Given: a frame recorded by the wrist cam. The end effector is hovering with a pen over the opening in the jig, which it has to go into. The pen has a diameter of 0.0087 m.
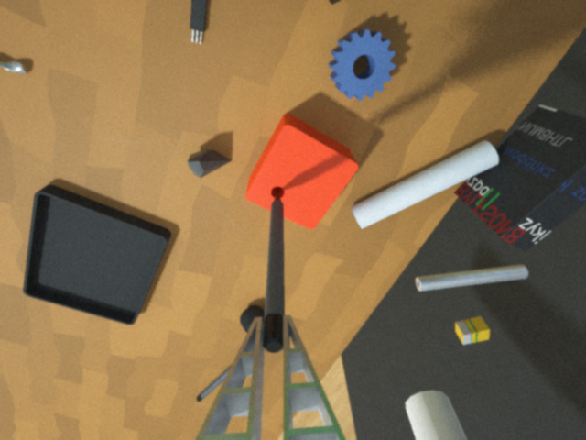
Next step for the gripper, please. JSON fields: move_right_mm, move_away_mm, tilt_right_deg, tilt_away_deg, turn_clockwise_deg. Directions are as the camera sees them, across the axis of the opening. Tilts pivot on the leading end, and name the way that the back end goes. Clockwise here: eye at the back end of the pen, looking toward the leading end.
{"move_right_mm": 0.0, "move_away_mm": 0.5, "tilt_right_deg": 0, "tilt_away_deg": 0, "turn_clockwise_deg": 0}
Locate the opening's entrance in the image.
(277, 192)
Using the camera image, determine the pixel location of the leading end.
(277, 192)
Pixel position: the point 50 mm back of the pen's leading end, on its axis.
(276, 229)
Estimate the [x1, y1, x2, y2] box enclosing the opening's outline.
[270, 186, 284, 198]
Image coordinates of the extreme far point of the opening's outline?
(277, 198)
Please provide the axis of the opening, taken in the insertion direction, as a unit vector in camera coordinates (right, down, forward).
[-0.03, -0.53, 0.85]
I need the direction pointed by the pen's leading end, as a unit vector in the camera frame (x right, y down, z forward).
[-0.03, -0.53, 0.85]
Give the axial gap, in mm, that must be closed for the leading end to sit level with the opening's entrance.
0.2 mm
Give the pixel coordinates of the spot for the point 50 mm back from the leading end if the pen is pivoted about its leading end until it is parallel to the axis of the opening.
(277, 229)
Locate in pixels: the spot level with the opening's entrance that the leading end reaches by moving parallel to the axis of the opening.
(277, 192)
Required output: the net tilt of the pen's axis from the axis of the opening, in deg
0°
